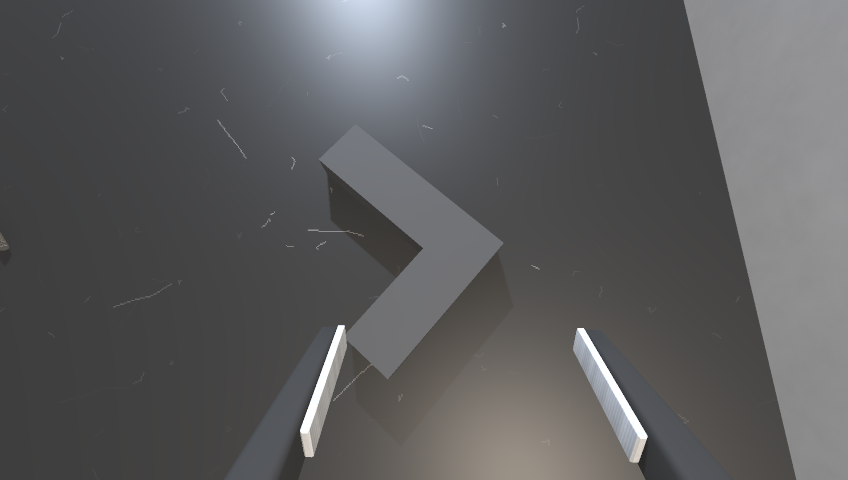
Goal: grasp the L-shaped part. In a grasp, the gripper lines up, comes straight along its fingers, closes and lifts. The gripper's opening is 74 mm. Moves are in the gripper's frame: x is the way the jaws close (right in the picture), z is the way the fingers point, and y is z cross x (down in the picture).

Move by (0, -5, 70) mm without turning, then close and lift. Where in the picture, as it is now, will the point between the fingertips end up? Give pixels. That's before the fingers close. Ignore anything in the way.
(450, 235)

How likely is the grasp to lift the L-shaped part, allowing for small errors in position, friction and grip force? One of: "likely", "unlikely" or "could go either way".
likely

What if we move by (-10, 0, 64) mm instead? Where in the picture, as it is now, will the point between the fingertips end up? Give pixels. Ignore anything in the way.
(430, 250)

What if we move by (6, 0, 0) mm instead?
(477, 337)

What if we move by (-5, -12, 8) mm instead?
(444, 291)

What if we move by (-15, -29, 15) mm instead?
(413, 235)

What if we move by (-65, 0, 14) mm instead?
(277, 310)

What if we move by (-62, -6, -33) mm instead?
(212, 399)

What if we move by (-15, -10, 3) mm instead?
(413, 305)
